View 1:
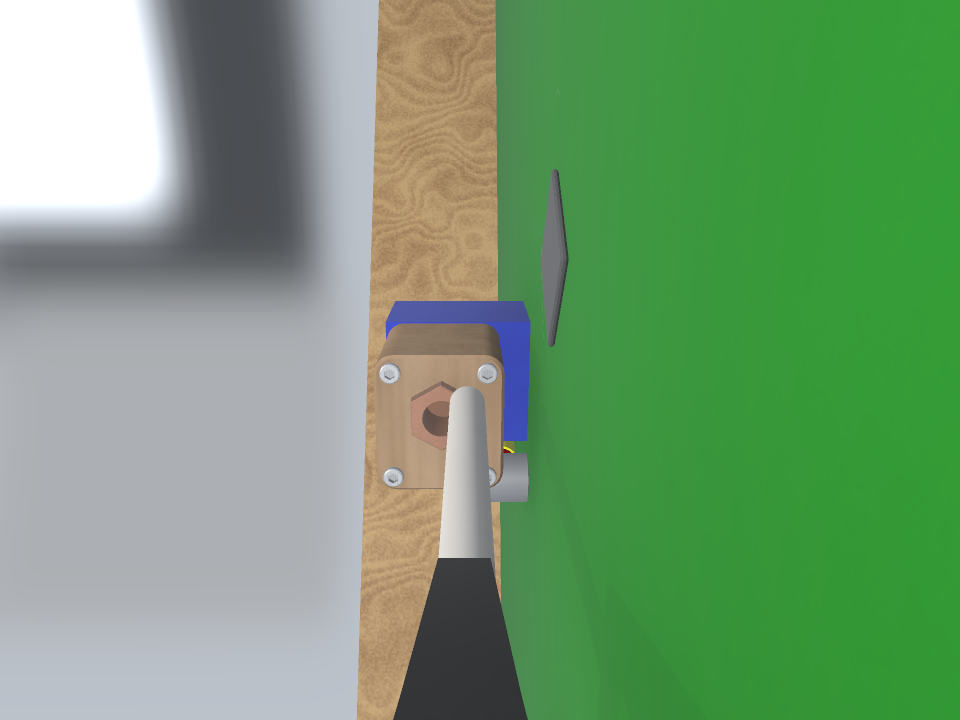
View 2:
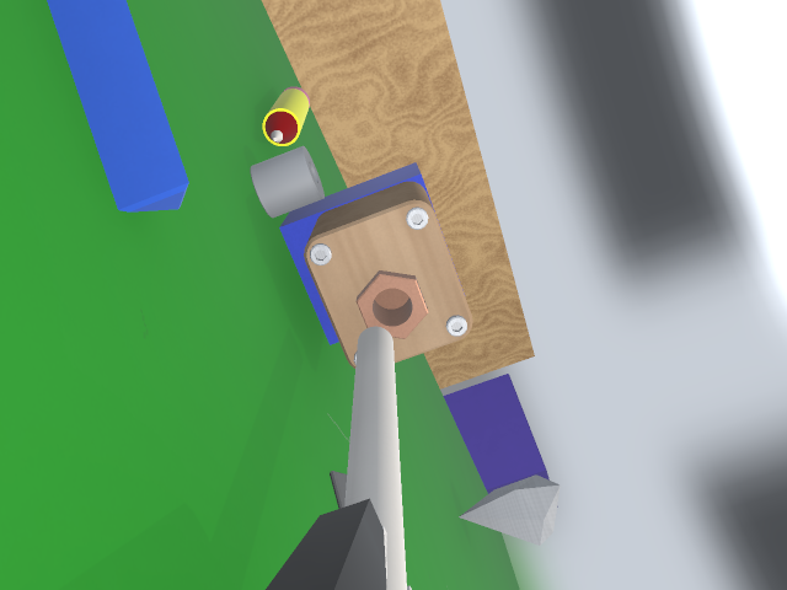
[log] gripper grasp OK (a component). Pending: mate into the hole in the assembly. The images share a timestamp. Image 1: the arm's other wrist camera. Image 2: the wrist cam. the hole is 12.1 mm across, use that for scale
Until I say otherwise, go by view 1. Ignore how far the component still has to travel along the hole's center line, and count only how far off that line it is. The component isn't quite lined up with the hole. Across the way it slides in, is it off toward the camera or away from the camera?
toward
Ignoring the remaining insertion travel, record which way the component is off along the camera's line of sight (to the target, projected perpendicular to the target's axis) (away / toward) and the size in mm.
Toward, 7.7 mm
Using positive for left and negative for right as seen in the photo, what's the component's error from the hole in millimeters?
-7.8 mm
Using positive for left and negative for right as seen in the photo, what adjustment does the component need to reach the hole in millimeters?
+7.8 mm
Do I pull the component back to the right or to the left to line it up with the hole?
left
